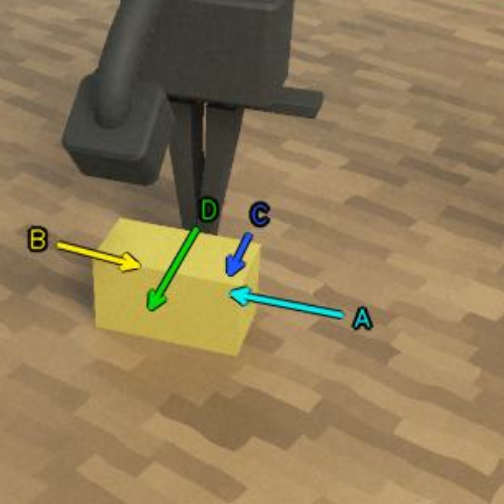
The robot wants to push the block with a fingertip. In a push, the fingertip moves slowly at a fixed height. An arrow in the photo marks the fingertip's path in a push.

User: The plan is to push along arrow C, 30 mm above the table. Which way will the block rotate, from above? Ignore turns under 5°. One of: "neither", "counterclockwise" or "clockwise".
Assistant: clockwise
